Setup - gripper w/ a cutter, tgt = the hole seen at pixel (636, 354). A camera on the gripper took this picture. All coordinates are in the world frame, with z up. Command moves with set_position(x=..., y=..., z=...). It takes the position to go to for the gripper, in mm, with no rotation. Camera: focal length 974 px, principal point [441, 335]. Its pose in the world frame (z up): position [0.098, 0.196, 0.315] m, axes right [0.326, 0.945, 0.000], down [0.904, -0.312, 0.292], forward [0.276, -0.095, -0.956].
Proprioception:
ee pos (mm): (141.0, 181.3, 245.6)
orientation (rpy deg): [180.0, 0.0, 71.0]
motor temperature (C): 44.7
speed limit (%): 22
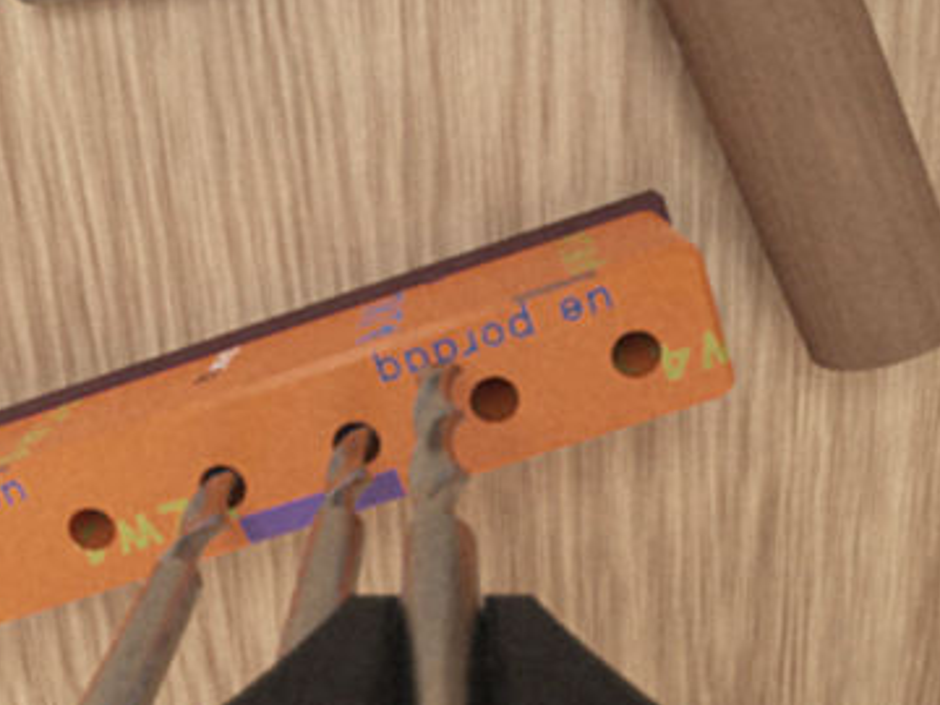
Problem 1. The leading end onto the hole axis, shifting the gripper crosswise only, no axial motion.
set_position(x=149.2, y=208.6, z=245.6)
